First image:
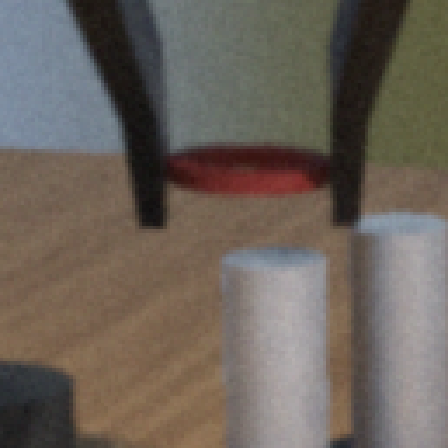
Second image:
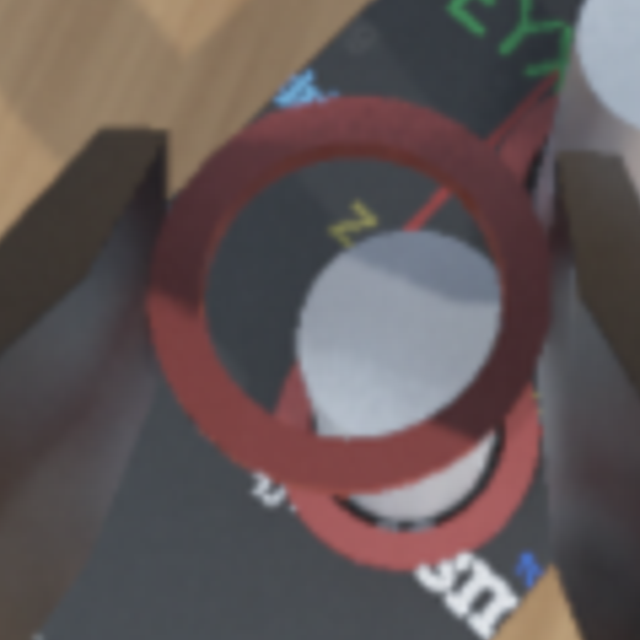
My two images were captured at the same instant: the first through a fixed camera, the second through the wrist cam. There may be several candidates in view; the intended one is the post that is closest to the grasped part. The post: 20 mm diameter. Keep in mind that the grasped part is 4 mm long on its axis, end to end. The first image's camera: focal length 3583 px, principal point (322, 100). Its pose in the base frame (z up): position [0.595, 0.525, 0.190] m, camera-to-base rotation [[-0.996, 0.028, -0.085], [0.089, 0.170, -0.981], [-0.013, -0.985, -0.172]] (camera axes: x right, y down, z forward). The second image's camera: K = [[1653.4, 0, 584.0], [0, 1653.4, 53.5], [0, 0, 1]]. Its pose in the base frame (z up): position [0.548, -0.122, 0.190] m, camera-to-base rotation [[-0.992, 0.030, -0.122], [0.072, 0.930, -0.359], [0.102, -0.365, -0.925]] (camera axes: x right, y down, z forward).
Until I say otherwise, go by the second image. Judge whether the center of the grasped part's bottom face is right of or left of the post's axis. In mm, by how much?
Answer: Left, 5 mm
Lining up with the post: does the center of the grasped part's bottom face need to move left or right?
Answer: Right
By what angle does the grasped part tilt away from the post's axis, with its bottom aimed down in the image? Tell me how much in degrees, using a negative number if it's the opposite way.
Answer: 0
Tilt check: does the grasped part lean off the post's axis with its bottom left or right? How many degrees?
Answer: Left, 2°
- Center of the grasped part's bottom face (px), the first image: (248, 180)
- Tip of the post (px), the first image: (274, 258)
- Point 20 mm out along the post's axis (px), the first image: (272, 156)
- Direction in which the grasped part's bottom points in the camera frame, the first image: [-0.02, 0.99, 0.17]
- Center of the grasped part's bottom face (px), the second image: (354, 296)
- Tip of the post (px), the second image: (410, 337)
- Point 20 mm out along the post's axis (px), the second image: (411, 285)
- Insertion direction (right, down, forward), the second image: [-0.10, 0.37, 0.93]
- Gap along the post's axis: 15 mm
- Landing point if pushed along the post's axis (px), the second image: (358, 335)
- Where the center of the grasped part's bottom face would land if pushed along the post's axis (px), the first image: (250, 258)
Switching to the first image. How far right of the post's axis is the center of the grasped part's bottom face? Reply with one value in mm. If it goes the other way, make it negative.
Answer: -5
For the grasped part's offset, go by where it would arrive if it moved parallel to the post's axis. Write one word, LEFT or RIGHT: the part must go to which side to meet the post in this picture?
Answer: RIGHT
